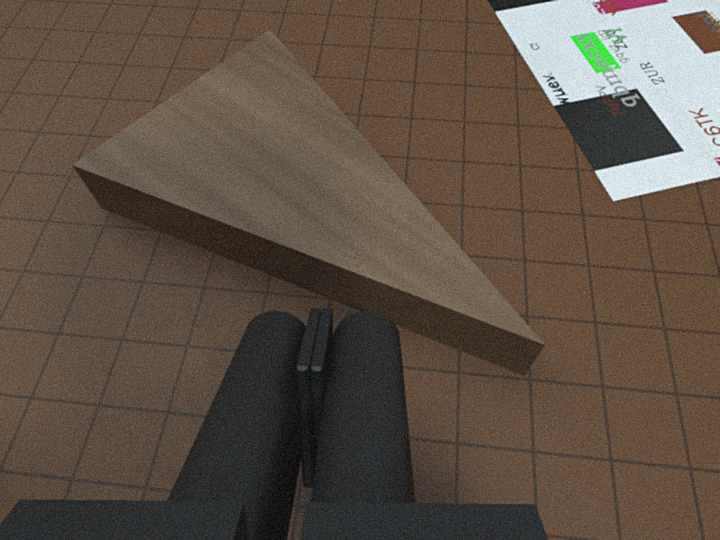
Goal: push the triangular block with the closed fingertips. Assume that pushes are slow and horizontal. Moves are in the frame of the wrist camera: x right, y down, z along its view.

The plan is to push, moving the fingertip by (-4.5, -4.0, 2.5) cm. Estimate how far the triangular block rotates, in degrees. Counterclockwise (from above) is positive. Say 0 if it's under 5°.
-8

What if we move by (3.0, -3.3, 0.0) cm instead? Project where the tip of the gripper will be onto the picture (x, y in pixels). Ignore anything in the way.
(474, 197)

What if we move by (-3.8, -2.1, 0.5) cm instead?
(144, 259)

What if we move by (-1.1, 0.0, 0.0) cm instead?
(270, 361)

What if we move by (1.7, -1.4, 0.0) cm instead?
(408, 289)
